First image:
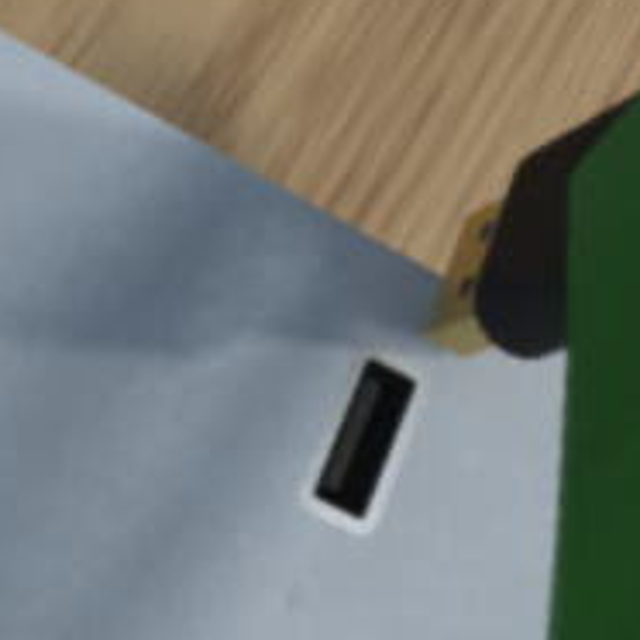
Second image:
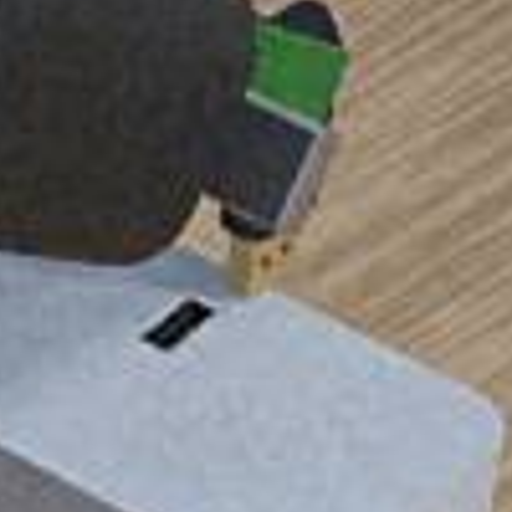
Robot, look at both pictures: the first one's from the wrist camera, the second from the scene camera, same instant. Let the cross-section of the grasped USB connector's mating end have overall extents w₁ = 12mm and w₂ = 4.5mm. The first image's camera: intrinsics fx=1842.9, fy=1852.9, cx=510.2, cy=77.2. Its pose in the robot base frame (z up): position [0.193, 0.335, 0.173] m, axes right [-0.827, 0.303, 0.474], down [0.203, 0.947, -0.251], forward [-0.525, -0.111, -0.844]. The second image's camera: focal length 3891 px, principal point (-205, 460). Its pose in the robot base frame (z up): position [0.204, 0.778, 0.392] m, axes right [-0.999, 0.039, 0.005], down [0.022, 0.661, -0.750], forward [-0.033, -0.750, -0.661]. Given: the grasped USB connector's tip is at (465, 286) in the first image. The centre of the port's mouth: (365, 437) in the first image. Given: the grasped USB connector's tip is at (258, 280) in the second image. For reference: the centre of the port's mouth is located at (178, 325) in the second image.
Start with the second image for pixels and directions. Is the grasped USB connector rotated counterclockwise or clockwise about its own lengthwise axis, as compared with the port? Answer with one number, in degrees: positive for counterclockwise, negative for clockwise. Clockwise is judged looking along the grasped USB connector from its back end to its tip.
0
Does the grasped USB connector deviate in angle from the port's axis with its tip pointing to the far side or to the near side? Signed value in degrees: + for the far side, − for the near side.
-4
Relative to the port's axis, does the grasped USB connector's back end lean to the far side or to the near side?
Far side
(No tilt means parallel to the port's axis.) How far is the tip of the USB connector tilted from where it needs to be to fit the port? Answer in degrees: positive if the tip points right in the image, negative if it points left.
-2°
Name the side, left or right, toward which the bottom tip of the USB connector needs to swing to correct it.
right
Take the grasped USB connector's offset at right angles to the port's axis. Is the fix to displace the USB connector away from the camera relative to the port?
No
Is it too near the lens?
No
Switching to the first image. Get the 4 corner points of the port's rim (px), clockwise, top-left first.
(368, 354), (418, 381), (363, 522), (310, 496)
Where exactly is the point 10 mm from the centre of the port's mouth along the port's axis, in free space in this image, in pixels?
(418, 426)
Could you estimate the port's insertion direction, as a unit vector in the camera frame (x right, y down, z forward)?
[-0.47, 0.25, 0.84]
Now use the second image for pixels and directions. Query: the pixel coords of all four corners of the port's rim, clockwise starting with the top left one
(139, 338), (189, 297), (217, 311), (167, 353)
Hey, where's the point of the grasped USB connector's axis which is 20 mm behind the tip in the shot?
(275, 167)
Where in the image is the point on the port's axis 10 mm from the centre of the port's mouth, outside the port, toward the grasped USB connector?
(183, 271)
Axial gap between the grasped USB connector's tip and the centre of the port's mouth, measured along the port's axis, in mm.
0.6 mm
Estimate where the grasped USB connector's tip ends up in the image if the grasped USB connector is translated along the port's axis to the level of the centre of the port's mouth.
(257, 283)
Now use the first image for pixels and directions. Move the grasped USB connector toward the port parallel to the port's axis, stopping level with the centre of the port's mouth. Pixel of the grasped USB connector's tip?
(462, 287)
